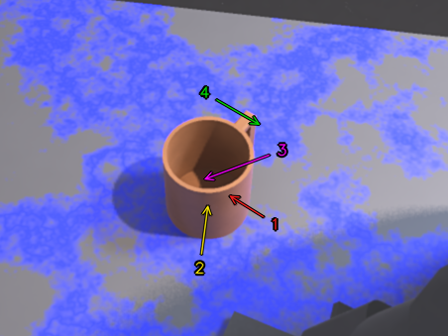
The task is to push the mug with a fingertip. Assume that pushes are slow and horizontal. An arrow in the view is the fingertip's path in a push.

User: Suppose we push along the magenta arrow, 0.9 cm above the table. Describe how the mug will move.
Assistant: It slides, and turns counterclockwise by about 25° (seen from above).
